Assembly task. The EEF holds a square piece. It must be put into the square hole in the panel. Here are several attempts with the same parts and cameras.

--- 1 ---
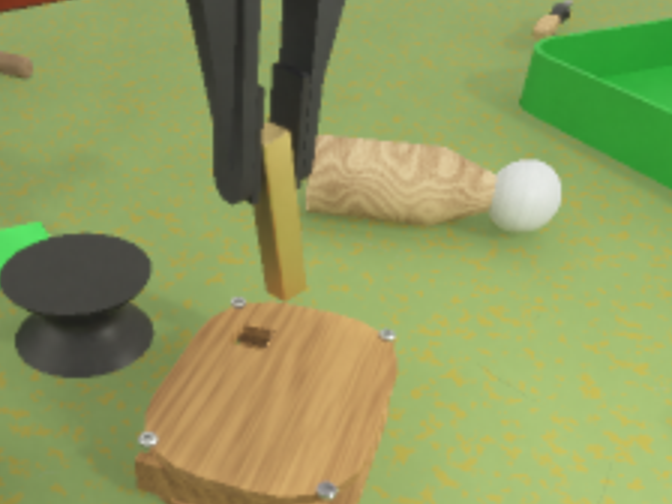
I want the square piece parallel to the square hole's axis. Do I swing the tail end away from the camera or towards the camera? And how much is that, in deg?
Away, 3.6 deg

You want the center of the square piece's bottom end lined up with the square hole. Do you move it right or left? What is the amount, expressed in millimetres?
Left, 8.1 mm

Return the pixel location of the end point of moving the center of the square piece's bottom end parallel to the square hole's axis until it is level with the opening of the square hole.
x=284, y=317

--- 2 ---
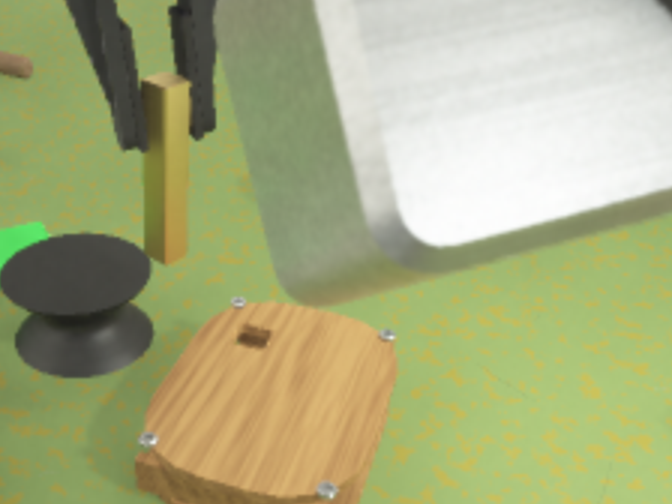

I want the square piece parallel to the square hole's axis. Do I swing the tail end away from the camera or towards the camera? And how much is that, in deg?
Towards, 0.5 deg

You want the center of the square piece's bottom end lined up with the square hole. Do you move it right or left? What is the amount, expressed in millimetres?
Right, 21.7 mm

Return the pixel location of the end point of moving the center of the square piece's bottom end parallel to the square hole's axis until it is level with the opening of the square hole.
x=168, y=313

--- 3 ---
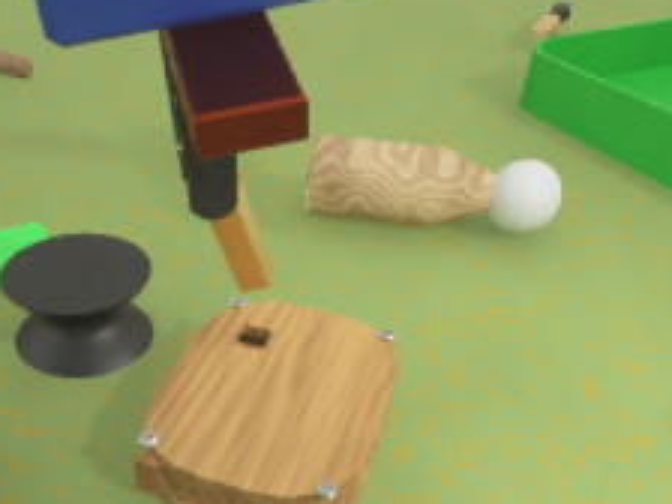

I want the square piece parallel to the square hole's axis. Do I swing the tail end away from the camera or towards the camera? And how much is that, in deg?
Away, 10.3 deg

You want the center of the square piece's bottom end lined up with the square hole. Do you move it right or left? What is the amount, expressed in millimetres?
Left, 0.7 mm

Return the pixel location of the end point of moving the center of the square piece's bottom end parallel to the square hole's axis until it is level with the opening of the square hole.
x=254, y=324

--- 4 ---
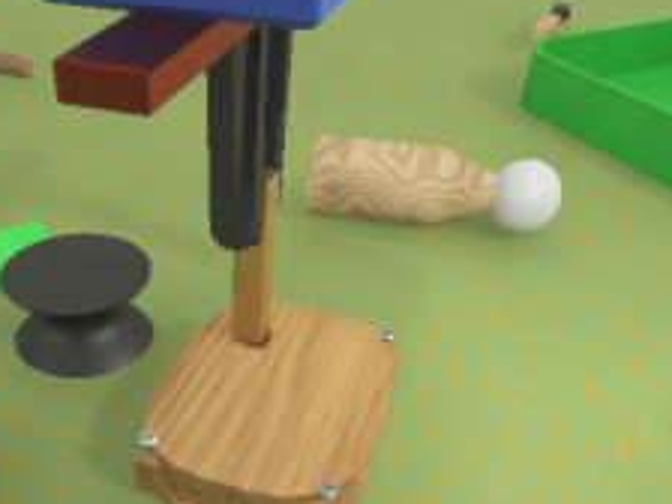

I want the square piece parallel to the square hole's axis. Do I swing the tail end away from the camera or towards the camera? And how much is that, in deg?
Away, 0.4 deg

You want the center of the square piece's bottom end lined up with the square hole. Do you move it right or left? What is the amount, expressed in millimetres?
Right, 0.4 mm

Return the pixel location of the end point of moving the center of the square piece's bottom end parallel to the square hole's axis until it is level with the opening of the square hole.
x=250, y=335

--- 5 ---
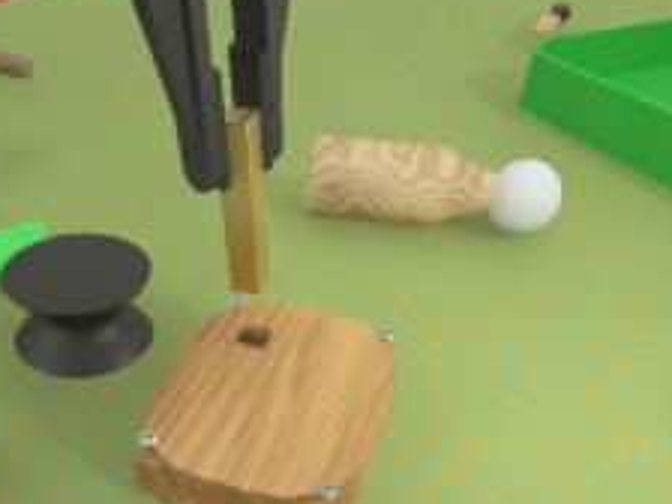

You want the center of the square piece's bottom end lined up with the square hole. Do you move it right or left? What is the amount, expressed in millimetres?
Right, 0.9 mm

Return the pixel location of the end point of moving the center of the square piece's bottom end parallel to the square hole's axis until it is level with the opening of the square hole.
x=248, y=325

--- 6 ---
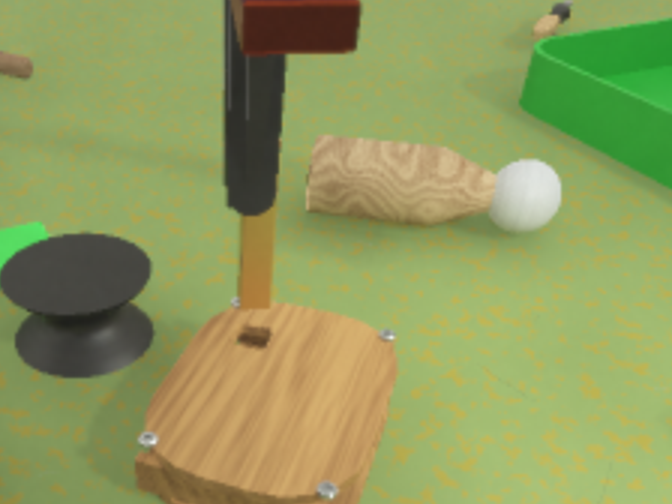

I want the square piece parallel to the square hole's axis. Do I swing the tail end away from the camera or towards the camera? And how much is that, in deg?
0.0 deg

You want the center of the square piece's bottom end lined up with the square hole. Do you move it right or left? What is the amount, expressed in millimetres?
Left, 0.1 mm

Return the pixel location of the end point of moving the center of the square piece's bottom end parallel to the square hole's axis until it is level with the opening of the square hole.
x=252, y=332
